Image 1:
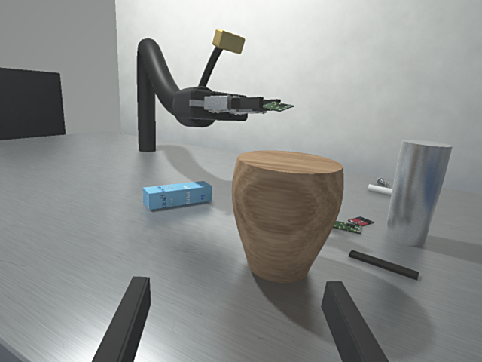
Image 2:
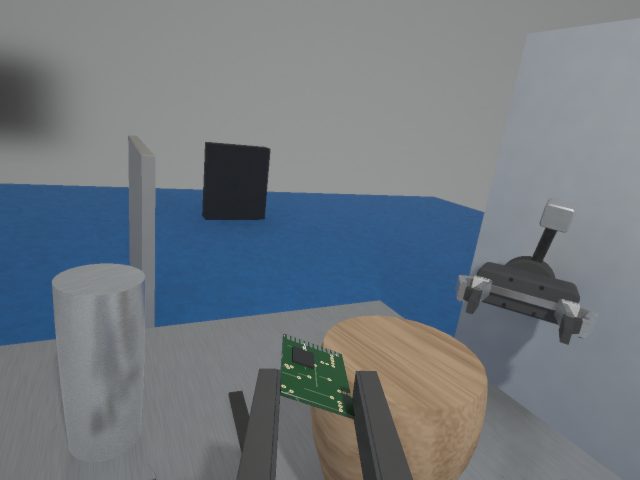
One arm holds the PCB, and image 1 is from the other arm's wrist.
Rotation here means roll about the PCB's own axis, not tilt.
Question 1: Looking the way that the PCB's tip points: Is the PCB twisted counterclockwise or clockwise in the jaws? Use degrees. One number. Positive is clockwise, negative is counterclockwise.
19
